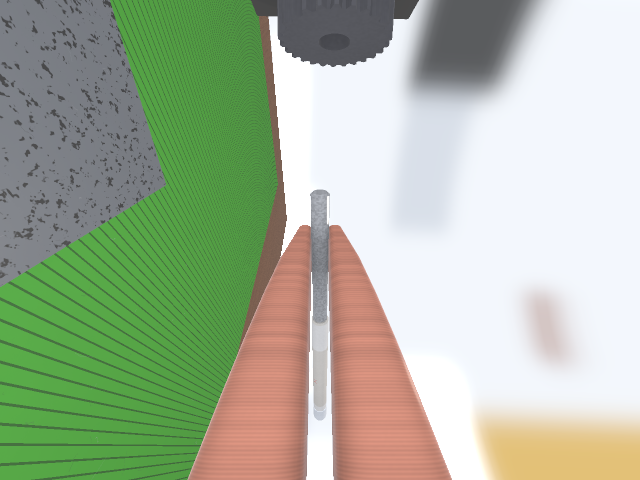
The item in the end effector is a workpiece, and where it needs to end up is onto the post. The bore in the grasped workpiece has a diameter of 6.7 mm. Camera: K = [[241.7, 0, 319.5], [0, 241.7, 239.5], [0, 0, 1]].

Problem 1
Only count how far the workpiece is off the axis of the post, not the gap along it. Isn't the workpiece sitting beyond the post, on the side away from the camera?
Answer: Yes
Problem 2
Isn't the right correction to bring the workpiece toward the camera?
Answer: Yes
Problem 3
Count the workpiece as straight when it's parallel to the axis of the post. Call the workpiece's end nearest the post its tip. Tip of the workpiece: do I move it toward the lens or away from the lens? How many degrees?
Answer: Away from the lens, 17°
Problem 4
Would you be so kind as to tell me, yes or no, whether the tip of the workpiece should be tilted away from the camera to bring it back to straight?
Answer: Yes
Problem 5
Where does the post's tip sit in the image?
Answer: (319, 192)
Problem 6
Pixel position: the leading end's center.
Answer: (334, 42)
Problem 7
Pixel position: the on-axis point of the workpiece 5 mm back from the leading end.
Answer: (335, 14)
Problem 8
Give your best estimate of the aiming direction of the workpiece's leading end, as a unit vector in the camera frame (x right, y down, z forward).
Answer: [-0.02, 0.97, 0.25]
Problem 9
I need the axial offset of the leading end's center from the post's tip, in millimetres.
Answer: 32.8 mm
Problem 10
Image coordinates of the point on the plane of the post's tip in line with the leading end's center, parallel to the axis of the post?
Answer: (330, 189)
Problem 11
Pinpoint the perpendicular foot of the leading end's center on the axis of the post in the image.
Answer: (319, 40)
